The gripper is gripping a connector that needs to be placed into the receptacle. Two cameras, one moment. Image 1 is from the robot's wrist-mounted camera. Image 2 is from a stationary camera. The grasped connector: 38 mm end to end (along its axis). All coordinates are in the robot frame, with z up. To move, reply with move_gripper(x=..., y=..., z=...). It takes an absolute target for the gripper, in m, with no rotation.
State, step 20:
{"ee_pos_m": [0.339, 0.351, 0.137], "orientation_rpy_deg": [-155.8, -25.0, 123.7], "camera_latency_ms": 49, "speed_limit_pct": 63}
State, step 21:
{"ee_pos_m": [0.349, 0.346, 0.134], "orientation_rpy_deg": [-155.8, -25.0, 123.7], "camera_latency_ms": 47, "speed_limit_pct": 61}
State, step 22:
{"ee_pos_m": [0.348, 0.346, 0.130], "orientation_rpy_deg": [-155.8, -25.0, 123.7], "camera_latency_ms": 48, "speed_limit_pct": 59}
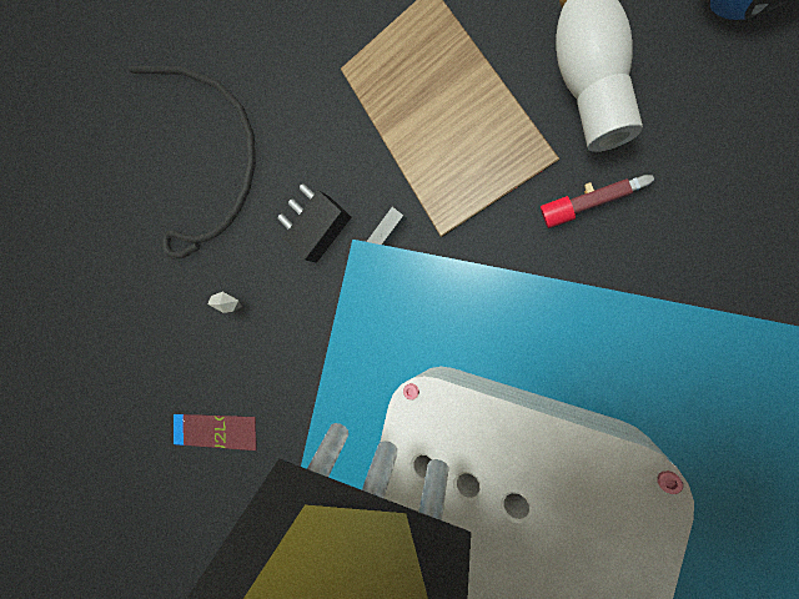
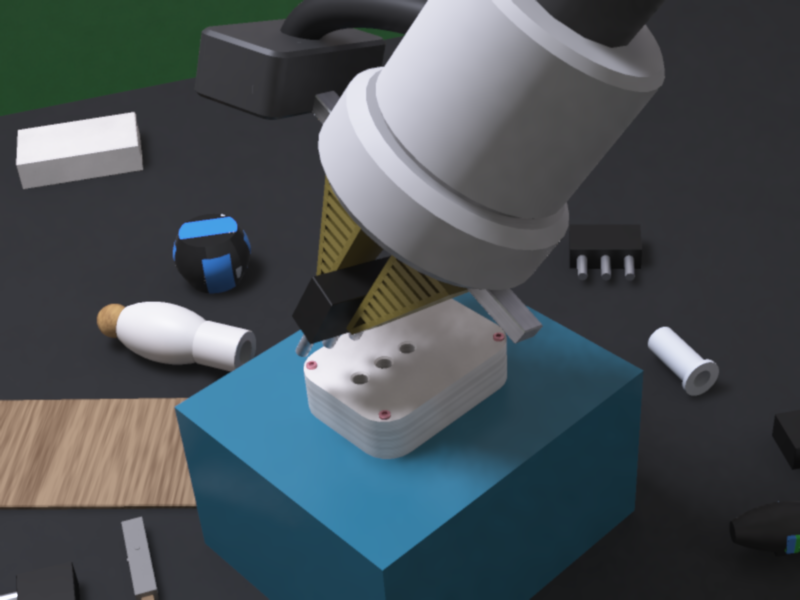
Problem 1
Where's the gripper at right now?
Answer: [0.348, 0.346, 0.130]

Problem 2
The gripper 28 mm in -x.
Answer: move_gripper(x=0.320, y=0.346, z=0.130)

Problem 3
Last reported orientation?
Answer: [-155.8, -25.0, 123.7]

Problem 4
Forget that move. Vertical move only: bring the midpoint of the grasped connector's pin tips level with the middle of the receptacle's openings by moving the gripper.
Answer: move_gripper(x=0.348, y=0.346, z=0.115)
